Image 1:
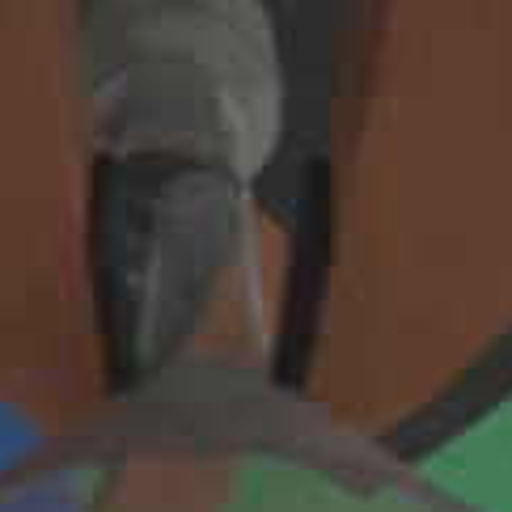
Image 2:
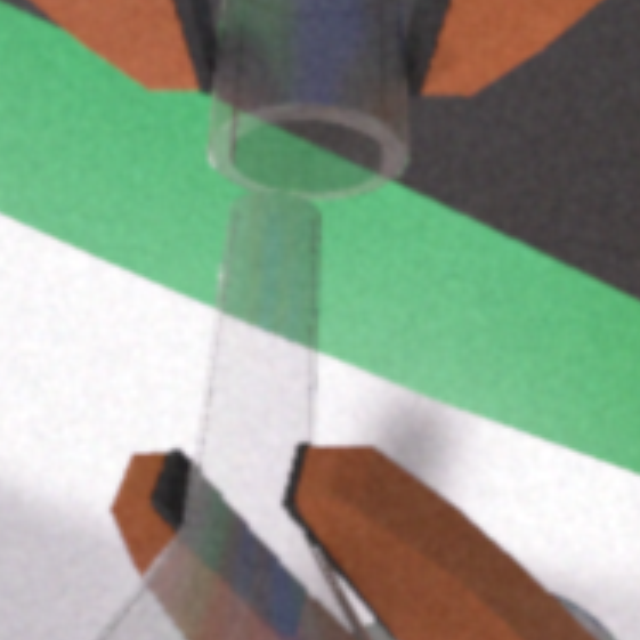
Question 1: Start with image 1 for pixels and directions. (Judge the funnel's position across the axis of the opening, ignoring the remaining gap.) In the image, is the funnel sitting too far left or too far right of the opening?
Right
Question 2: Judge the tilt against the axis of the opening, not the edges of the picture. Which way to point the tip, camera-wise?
Away from the camera.
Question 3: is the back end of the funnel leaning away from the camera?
yes
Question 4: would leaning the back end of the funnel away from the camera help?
no
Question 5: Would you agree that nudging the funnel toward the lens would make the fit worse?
Yes
